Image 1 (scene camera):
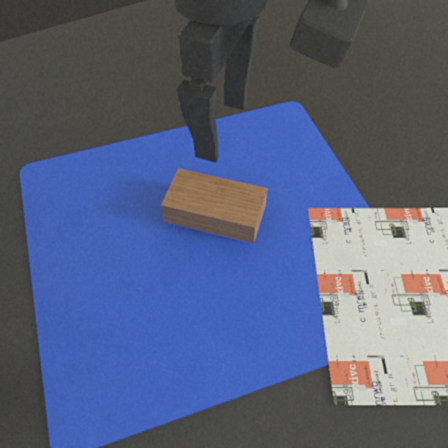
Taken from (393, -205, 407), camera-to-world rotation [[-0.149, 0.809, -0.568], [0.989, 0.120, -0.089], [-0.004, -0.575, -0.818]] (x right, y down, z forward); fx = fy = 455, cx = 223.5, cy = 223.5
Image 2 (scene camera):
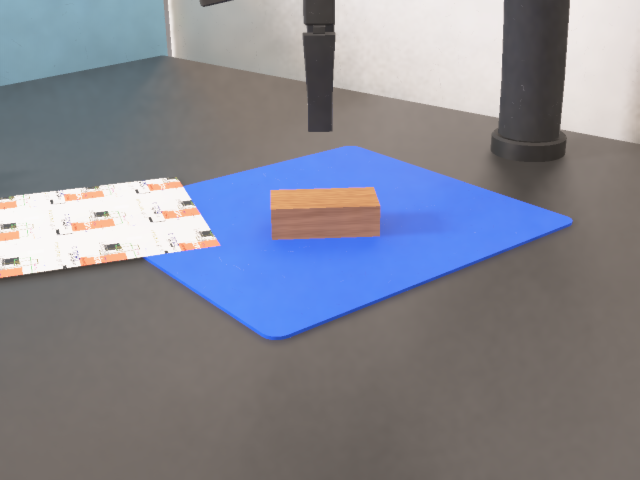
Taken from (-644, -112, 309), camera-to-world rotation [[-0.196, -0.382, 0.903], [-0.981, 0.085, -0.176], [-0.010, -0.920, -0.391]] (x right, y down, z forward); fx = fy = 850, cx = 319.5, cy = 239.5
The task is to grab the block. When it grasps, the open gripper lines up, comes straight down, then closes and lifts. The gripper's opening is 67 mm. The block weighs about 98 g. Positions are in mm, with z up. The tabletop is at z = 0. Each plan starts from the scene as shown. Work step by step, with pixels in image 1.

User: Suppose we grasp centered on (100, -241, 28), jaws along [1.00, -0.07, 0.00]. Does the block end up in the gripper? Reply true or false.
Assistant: Open fingertips: (226, 226) and (239, 177)
Their height above the table: 28 mm
Way in: clear.
The fingers overlap it by 3 mm from their tips.
Width at the pads: 53 mm
Once gripped, the pads press on it head-on.
Weight: about 98 g
Center of mass: (215, 205), 20 mm horizontally from the middle of where it's gripped
The pads can hold that.
Answer: true

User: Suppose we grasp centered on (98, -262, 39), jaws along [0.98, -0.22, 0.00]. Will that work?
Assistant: Open fingertips: (201, 215) and (225, 168)
Their height above the table: 39 mm
Way in: clear.
Between the pads: nothing. They close 8 mm short of it.
Answer: No.

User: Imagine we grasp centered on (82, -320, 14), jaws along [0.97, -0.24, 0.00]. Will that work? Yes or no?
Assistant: Open fingertips: (151, 211) and (178, 168)
Their height above the table: 14 mm
Way in: clear.
The fingers overlap it by 17 mm from their tips.
They only catch its edge, so the first finger pushes it aside.
Answer: No

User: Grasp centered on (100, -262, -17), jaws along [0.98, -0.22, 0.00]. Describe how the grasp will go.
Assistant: Open fingertips: (203, 246) and (225, 202)
Their height above the table: -17 mm
Way in: a finger hits the table at (210, 241).
Answer: A finger hits the table on the way in.

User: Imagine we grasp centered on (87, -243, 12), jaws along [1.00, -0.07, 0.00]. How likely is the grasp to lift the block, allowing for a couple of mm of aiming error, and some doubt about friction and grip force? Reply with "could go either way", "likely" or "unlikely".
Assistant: Open fingertips: (226, 225) and (238, 178)
Their height above the table: 12 mm
Way in: a finger hits the block at (216, 214).
Answer: unlikely
